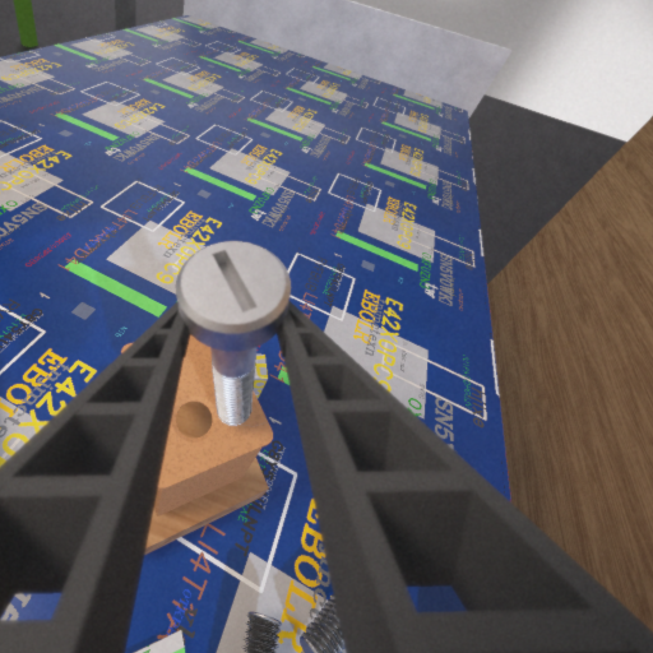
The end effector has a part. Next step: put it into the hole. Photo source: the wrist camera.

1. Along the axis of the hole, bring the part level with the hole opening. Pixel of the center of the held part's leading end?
[230, 416]
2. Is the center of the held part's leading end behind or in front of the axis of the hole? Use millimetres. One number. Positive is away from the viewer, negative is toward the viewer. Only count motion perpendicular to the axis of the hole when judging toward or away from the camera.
+6.9
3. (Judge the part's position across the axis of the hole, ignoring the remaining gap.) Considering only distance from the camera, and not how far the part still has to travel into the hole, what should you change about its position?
Move it closer to the camera
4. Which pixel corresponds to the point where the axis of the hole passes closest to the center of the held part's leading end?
[196, 409]
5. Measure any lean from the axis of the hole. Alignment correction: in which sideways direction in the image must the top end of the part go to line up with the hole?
Right
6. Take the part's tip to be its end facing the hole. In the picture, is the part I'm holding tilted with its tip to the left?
No
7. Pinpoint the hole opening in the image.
[194, 418]
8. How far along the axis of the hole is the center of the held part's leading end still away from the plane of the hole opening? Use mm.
8.9 mm
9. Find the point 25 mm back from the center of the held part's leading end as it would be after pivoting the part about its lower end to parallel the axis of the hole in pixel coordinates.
[245, 380]
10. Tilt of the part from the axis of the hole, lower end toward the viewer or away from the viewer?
Away
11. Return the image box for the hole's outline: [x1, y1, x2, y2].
[176, 400, 212, 437]
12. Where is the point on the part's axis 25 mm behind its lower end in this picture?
[233, 384]
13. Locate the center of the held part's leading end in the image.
[234, 407]
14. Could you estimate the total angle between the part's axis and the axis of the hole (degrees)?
11.5
